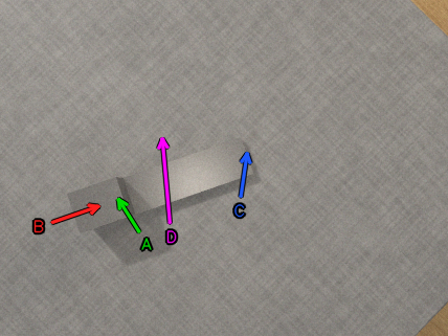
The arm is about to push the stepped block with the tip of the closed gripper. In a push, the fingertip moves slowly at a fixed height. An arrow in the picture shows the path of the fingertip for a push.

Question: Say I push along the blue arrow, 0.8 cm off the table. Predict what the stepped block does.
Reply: It slides, and turns counterclockwise by about 10° (seen from above).

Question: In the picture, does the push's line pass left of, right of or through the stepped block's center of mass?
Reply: Right of it

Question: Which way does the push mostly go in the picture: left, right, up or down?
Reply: up

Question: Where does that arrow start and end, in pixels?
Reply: From (240, 196) to (247, 153)
